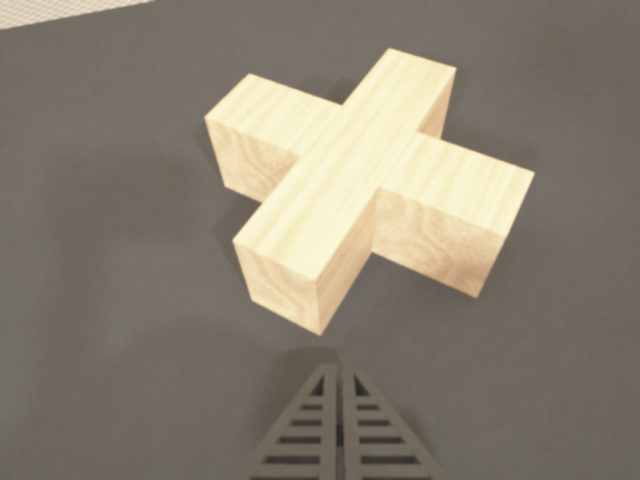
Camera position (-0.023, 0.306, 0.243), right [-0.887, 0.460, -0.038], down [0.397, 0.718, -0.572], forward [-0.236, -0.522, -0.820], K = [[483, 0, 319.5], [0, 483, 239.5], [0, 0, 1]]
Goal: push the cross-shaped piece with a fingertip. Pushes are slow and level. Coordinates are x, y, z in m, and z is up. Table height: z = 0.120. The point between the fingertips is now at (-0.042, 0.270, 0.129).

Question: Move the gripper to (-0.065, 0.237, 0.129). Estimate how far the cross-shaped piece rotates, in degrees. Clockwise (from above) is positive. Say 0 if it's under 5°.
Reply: 11

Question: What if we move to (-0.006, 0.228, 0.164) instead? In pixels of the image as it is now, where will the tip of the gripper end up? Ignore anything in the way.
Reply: (87, 221)
